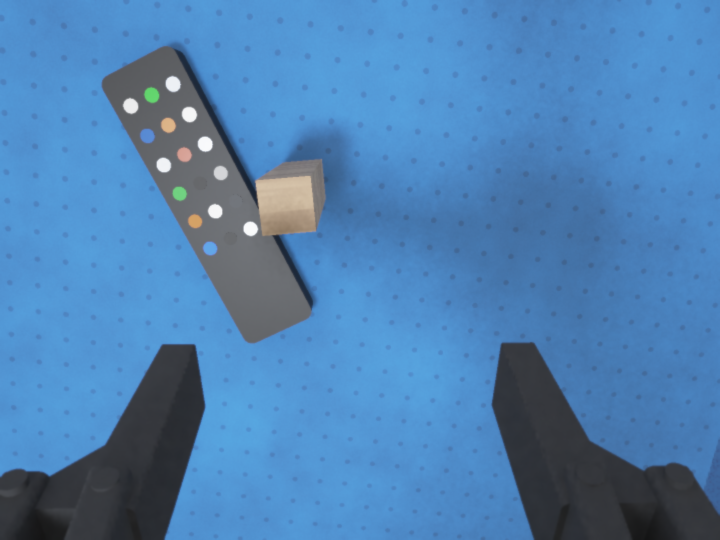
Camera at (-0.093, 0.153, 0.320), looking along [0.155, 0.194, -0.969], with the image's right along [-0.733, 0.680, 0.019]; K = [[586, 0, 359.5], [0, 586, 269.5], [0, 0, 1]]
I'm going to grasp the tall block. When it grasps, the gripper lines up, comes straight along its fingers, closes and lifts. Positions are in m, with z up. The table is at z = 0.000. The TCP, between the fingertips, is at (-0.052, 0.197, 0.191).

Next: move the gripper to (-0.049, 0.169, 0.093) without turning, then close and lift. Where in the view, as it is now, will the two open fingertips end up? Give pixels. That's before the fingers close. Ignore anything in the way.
(205, 228) and (384, 227)

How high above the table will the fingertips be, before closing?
0.093 m

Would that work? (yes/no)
yes
